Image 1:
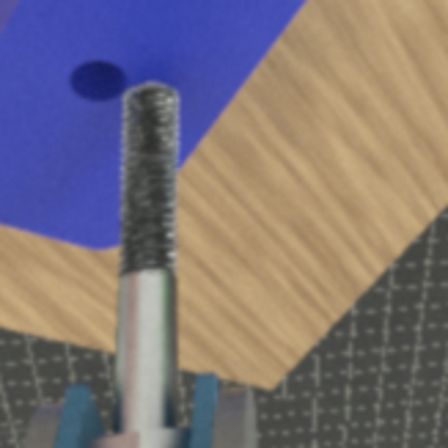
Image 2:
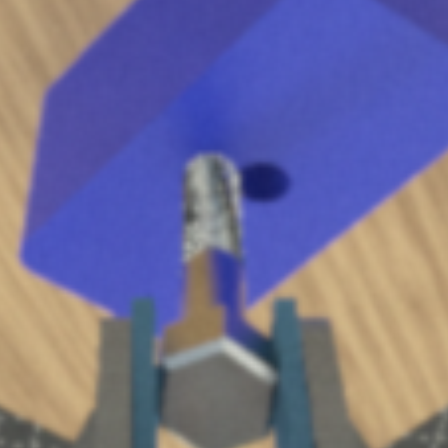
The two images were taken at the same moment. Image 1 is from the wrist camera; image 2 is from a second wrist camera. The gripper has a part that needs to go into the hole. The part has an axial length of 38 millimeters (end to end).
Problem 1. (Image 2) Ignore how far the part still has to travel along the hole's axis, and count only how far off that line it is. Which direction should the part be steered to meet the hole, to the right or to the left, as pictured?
It should be steered to the right.
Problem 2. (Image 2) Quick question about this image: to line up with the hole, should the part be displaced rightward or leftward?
It should be displaced rightward.
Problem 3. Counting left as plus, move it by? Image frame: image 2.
-6 mm
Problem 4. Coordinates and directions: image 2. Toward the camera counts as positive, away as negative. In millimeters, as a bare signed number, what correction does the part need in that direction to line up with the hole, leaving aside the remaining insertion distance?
-2
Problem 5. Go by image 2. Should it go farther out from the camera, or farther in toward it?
Farther out from the camera, 2 mm.
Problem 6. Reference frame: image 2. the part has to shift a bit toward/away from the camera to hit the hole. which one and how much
away, 2 mm
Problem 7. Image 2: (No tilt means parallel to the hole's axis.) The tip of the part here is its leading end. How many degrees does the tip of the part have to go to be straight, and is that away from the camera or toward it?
22°, toward the camera
